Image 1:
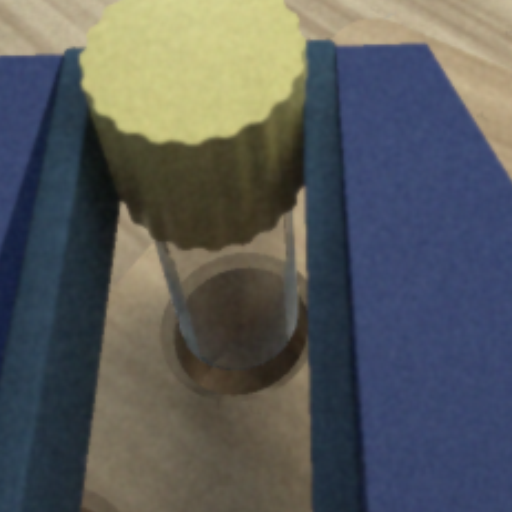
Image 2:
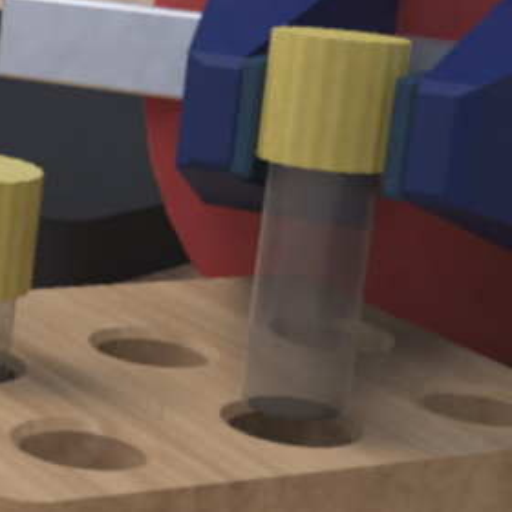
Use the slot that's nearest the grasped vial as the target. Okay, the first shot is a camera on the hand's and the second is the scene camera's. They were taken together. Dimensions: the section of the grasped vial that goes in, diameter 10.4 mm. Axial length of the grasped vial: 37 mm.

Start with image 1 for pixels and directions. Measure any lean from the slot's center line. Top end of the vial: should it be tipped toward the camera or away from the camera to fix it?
away
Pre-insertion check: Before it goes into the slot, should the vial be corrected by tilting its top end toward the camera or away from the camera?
Its top end should be tilted 5° away from the camera.
